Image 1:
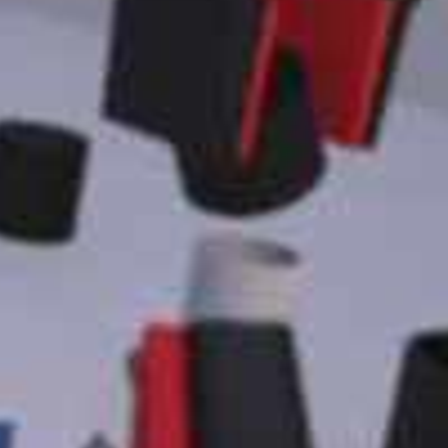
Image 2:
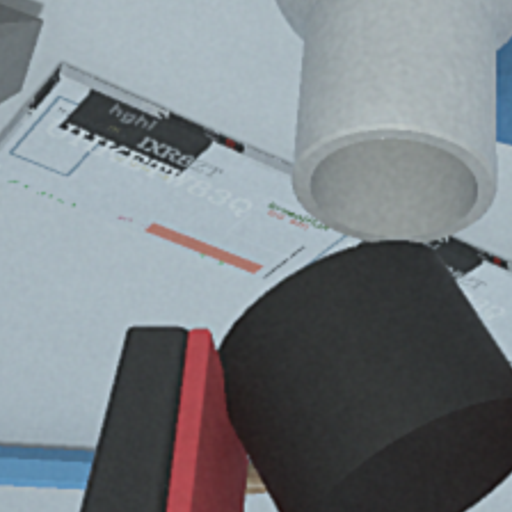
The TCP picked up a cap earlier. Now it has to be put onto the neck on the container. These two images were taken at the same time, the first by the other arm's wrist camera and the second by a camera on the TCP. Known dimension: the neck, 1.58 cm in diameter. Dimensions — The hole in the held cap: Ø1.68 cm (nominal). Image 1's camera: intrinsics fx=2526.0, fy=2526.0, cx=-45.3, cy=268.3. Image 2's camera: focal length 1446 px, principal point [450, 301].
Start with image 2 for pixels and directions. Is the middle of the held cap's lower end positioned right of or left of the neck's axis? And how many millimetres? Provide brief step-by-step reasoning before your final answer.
Leading end at [328, 326], neck at [394, 190]
Gap along the axis ≈ 8.6 mm
Pushed straight on, it lands at [335, 234]
Its miss has a component of 56.7 px left
Scale that way ≈ 12.7 px/mm
Offset = 56.7 / 12.7 = 4.5 mm
Answer: left, 4.5 mm

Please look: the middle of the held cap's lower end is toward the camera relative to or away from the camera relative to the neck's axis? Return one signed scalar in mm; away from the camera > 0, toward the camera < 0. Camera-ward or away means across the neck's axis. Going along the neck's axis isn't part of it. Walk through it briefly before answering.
Image 2: leading end at [328, 326], neck at [394, 190]
Image 1: leading end at [253, 174], neck at [252, 250]
Let g be the gap along the axis, d the offset away from image 2's camera, and s the offset to the right in image 2
s ≈ -4.5 mm
In image 2 it looks 10.8 mm out along the axis: 0.82 g + 0.58 d + 0.01 s = 10.8
In image 1 it looks -1.9 mm across the axis (right is positive): -0.74 d - 0.68 s = -1.9
Solving: g = 8.5 mm, d = 6.7 mm
Answer: 6.7

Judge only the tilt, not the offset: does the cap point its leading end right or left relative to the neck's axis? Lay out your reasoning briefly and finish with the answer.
Leading end at [328, 326]
10 mm back along its center line: [389, 427]
If it were straight, that would be at [321, 442]
The difference has a component of 67.7 px right
At about 13.46 px/mm, that's 67.7 / 13.46 = 5.0 mm
Its tail end leans asin(5.0 / 10) = 30° that way, so its leading end points left
Answer: left
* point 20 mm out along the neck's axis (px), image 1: [280, 108]
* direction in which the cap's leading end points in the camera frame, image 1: [0.24, 0.78, 0.58]
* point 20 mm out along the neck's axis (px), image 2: [384, 423]
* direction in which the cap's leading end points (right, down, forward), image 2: [-0.49, -0.75, 0.44]
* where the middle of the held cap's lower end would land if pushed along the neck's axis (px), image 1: [241, 233]
